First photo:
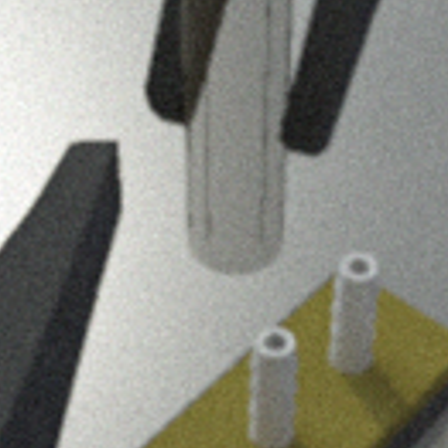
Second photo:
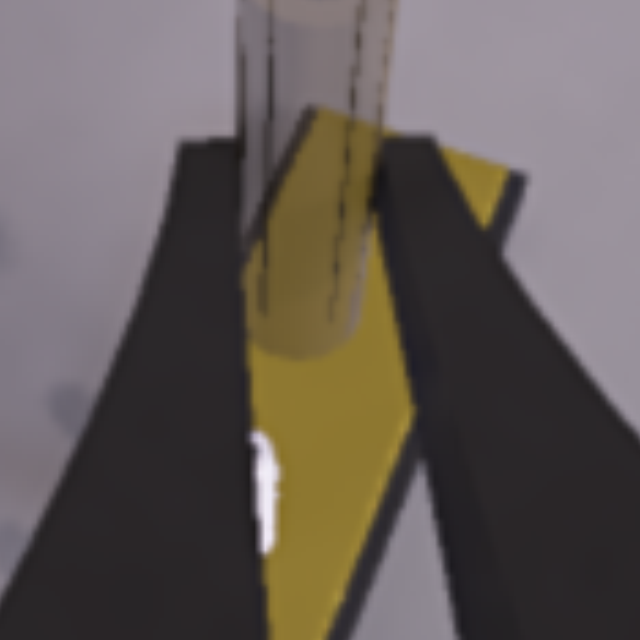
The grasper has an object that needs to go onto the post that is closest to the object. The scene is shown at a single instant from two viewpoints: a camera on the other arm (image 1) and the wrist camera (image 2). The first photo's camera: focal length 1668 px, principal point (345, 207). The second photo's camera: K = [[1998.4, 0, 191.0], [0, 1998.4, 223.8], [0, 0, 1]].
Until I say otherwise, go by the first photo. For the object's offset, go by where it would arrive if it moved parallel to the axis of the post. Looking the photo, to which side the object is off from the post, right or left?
Left

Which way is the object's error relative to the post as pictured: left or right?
Left

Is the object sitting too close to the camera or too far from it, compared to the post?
Too close
